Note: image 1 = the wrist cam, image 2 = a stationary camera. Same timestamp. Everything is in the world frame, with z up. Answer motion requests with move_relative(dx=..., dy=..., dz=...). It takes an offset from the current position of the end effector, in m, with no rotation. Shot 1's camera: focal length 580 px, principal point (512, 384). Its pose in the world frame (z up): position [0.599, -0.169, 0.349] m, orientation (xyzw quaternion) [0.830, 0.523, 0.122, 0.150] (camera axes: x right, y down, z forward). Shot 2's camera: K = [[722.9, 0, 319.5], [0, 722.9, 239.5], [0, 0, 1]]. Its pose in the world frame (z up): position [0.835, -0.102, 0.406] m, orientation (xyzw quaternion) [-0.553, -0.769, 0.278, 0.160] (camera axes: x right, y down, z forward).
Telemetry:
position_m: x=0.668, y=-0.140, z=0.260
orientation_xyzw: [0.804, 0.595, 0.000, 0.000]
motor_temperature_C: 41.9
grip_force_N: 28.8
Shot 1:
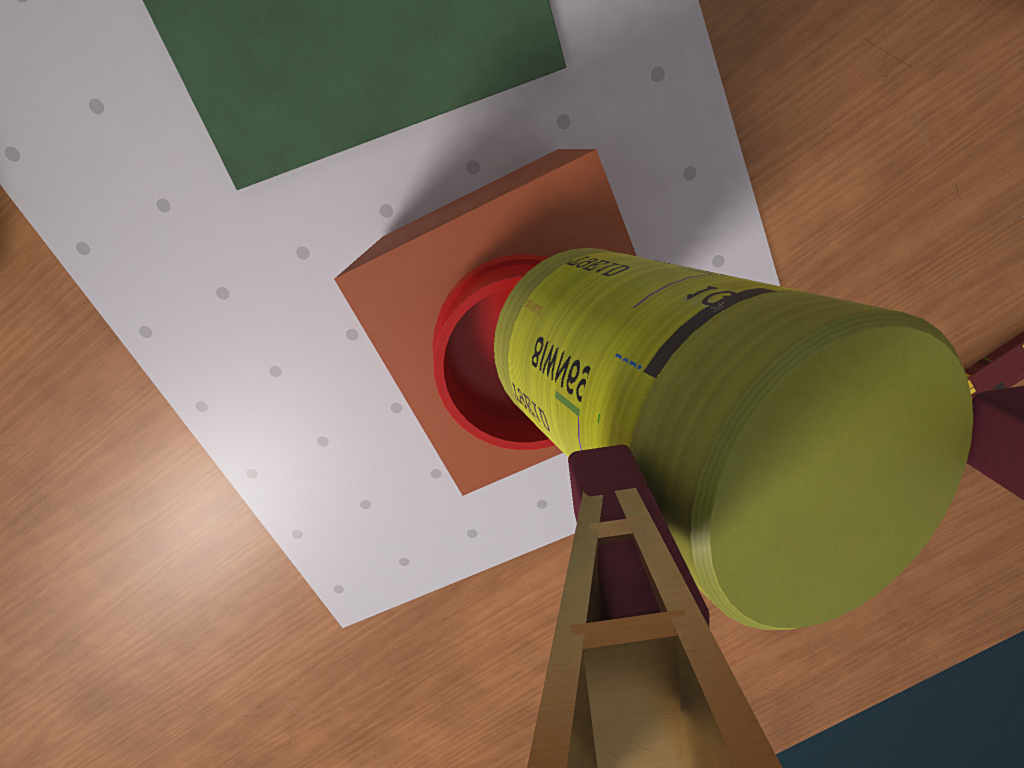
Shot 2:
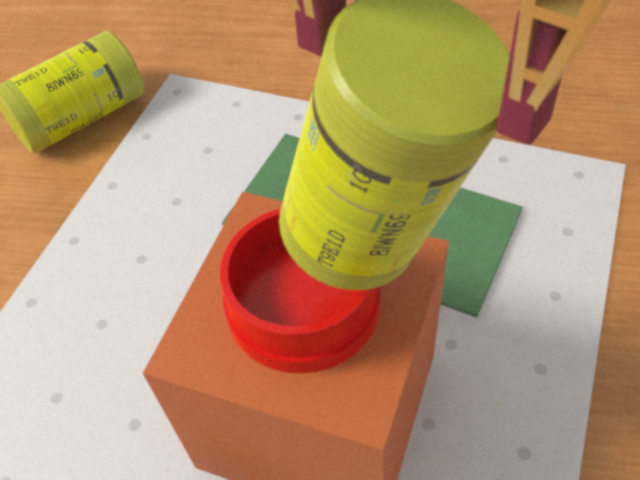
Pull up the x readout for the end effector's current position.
0.668
